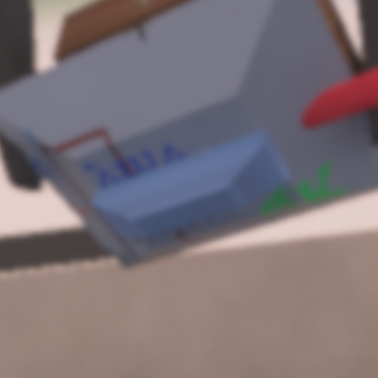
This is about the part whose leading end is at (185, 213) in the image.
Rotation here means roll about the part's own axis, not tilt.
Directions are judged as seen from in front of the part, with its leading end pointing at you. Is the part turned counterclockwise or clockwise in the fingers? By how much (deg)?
Counterclockwise, 15°
